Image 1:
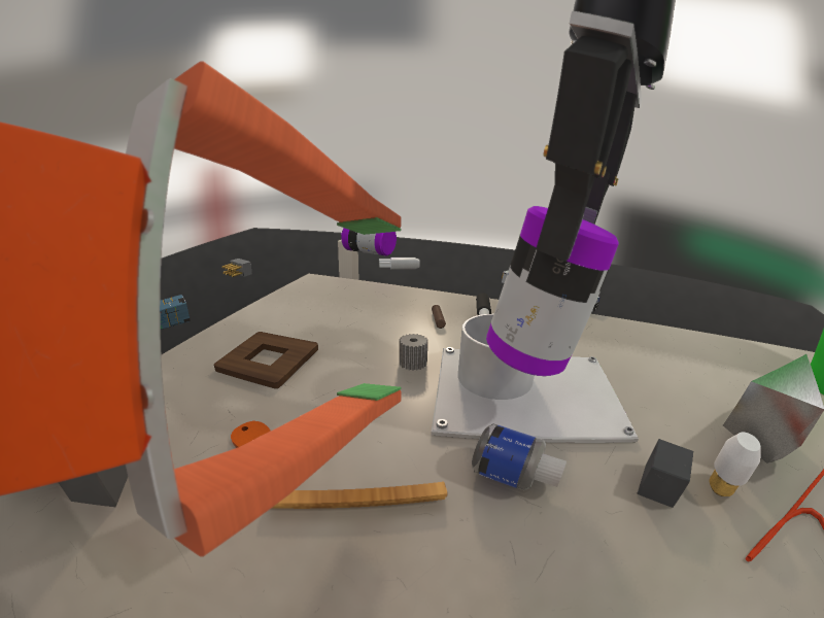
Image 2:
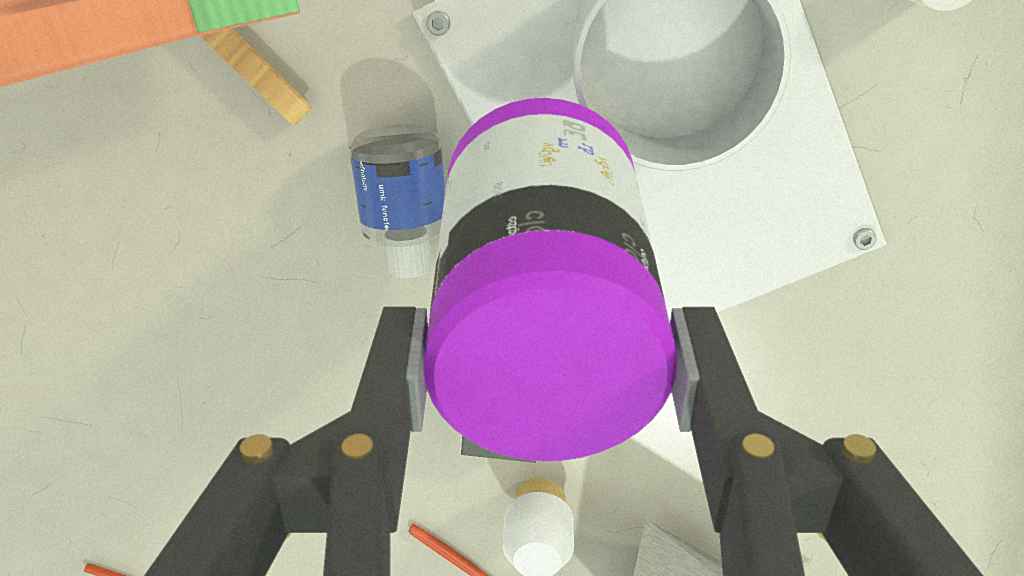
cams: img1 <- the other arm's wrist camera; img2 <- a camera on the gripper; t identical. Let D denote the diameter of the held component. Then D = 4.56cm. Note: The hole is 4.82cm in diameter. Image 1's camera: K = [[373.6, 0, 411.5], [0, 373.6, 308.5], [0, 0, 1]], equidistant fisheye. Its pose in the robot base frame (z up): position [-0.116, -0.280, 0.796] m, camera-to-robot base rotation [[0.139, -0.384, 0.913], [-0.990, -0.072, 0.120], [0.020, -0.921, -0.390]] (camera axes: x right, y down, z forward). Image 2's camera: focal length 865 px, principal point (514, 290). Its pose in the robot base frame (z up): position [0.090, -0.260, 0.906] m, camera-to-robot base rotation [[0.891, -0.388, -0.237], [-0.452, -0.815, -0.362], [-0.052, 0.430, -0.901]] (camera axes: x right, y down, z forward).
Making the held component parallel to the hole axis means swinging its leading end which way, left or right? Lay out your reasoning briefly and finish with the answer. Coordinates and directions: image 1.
Leading end at (525, 352)
50 mm back along its center line: (559, 264)
If it were straight, that would be at (539, 259)
The difference has a component of 20.5 px right
At about 2.06 px/mm, that's 20.5 / 2.06 = 10.0 mm
Its tail end leans asin(10.0 / 50) = 12° that way, so its leading end points left
Final answer: right

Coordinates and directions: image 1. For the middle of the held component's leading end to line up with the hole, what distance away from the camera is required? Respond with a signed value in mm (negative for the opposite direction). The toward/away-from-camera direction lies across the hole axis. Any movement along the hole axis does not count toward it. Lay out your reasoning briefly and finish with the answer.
Image 1: leading end at (525, 352), hole at (502, 330)
Image 2: leading end at (540, 181), hole at (681, 67)
Let g be the gap along the axis, d the offset away from image 1's camera, and s the offset to the right in image 1
s ≈ 15.5 mm
In image 1 it looks -9.9 mm out along the axis: 0.91 g + 0.42 d - 0.02 s = -9.9
In image 2 it looks -42.1 mm across the axis (right is positive): 0.95 d - 0.31 s = -42.1
Solving: g = 7.6 mm, d = -39.3 mm
Final answer: 39.3

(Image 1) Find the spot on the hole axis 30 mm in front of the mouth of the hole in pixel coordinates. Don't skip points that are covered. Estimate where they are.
(507, 285)

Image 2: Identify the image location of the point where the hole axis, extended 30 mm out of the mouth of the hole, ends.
(698, 96)

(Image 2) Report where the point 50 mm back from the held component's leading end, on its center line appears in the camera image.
(546, 305)

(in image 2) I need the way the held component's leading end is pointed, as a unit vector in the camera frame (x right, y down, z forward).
[0.00, -0.60, 0.80]

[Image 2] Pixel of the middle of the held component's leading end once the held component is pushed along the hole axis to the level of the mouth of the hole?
(541, 171)

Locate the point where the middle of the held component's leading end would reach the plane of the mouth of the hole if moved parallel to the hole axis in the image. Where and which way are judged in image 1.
(523, 364)

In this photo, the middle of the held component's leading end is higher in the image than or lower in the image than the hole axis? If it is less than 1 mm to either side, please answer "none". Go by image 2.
lower

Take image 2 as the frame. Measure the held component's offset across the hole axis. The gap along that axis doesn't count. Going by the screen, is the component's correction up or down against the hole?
The correction is up on the screen.
